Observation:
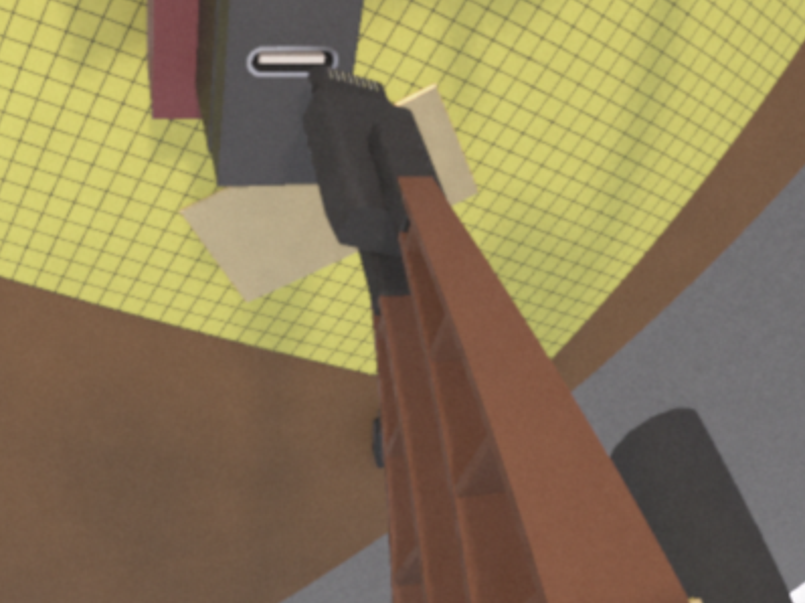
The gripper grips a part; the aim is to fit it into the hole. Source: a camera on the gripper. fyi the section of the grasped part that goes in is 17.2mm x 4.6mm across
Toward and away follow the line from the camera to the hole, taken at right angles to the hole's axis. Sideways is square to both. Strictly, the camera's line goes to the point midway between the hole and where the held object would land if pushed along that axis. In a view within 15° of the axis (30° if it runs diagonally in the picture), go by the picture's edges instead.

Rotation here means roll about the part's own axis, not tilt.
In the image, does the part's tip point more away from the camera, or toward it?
away

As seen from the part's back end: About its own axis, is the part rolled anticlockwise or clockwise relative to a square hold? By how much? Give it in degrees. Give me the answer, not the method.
clockwise, 17 degrees

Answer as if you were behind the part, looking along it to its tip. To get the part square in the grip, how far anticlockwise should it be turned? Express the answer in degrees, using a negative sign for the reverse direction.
17
